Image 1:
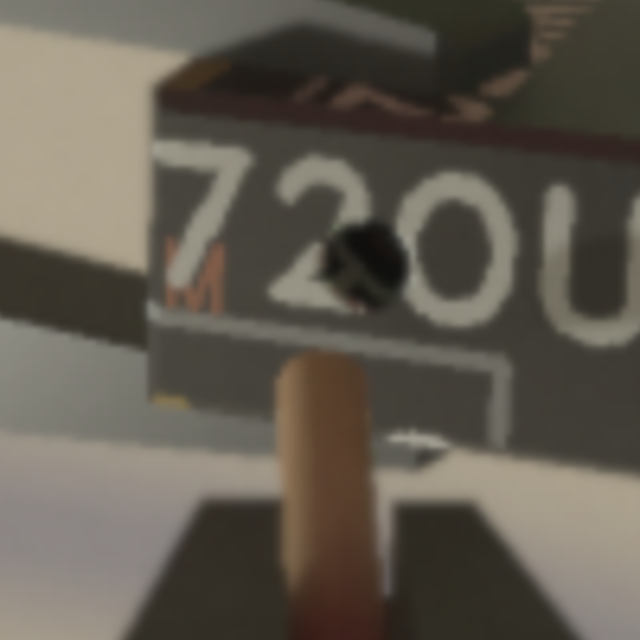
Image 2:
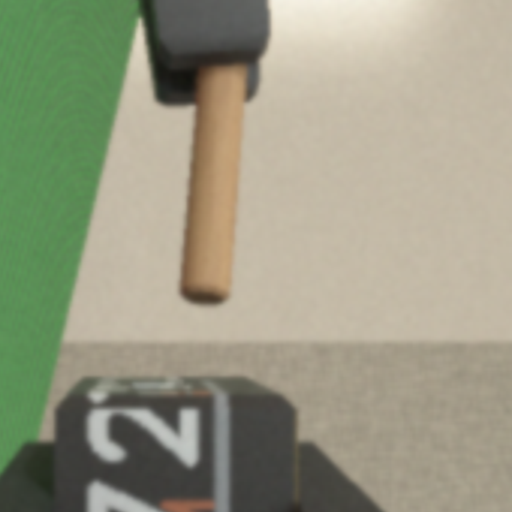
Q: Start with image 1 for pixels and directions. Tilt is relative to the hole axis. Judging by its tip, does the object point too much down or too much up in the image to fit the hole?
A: up
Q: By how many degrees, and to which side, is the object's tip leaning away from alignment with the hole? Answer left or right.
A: 19 degrees, left
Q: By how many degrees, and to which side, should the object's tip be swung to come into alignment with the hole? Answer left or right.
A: 19 degrees, right
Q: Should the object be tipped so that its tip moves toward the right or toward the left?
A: Its tip should move toward the right.
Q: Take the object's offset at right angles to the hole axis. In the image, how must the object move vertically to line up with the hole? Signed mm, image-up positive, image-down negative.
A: +5.2 mm
